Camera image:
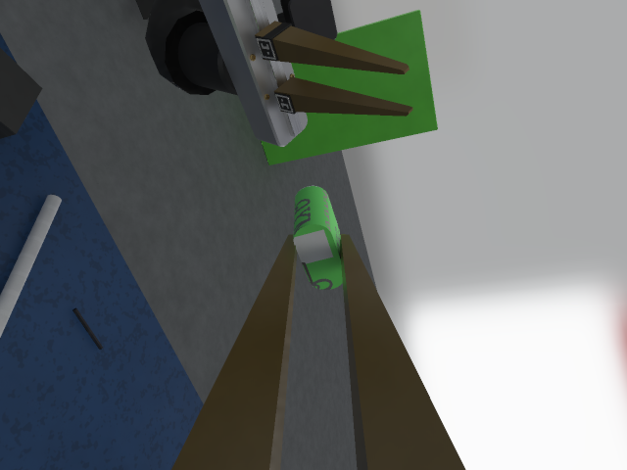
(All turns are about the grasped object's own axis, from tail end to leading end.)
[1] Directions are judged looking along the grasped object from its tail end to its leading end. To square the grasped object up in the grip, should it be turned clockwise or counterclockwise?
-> Clockwise
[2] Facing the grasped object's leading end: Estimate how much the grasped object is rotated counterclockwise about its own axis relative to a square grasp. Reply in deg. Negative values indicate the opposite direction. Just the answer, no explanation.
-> -17
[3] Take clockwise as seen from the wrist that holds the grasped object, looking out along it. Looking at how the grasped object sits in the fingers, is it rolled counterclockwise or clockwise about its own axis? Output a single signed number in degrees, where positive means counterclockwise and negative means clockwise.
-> 17
